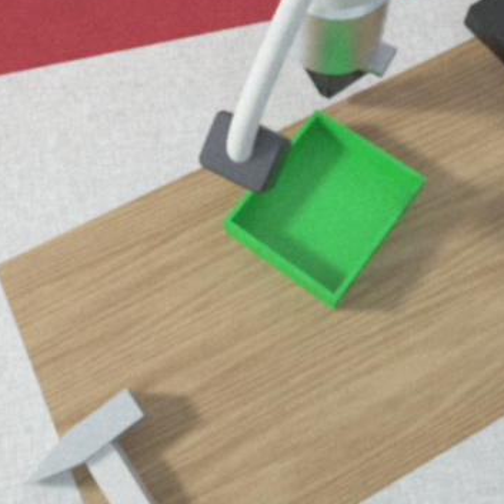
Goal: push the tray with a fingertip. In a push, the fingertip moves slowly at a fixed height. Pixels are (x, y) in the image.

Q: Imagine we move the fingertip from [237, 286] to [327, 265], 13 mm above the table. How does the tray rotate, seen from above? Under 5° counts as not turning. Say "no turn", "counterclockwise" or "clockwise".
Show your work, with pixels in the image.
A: In the image, it goes mostly right.
The center of mass is at [324, 208].
The push's line passes below the center of mass.
Pushing right, below the center of mass, turns it counterclockwise.
Answer: counterclockwise
